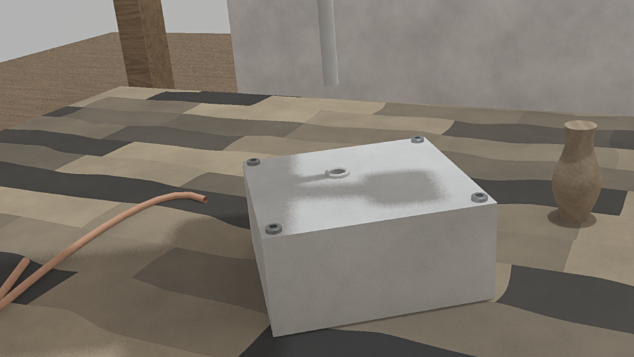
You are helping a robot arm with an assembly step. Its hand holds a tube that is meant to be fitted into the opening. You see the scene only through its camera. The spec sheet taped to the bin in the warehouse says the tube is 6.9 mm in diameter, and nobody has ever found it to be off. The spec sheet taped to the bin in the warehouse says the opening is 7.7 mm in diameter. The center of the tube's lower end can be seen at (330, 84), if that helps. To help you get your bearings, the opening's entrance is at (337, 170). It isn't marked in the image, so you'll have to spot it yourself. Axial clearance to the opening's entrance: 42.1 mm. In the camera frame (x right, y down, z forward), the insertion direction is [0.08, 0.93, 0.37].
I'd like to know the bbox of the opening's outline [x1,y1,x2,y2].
[329, 167, 345, 173]

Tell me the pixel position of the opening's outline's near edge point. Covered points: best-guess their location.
(337, 173)

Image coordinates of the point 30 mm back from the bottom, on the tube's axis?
(325, 17)

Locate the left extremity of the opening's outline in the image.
(329, 171)

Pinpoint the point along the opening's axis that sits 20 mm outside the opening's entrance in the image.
(334, 130)

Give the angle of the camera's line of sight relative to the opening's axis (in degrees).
69°

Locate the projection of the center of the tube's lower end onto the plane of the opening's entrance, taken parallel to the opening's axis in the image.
(337, 170)

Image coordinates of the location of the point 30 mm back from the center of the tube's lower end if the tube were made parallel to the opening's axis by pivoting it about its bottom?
(326, 17)
